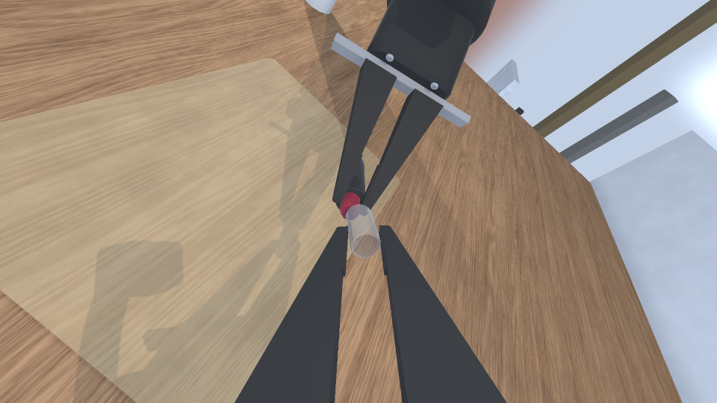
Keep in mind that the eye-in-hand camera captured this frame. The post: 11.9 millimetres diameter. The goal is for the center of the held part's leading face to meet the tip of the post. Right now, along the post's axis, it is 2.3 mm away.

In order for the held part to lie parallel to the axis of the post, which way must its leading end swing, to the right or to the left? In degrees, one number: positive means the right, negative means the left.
+6.6
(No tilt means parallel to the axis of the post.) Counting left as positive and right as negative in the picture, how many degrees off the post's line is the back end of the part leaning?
-6.6°
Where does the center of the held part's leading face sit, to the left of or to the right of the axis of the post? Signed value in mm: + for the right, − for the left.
+5.1
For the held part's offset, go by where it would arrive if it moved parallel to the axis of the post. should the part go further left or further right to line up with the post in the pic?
further left
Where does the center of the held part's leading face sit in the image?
(358, 215)
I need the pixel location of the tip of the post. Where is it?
(349, 213)
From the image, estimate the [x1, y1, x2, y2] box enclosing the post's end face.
[341, 206, 357, 220]
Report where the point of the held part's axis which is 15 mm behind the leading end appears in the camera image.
(362, 229)
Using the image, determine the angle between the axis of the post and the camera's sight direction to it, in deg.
28.9
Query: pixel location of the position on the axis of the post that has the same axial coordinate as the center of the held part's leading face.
(349, 215)
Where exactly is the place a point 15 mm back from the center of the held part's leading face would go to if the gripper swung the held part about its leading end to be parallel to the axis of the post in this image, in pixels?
(358, 229)
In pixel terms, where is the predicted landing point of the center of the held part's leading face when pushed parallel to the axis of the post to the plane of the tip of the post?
(358, 213)
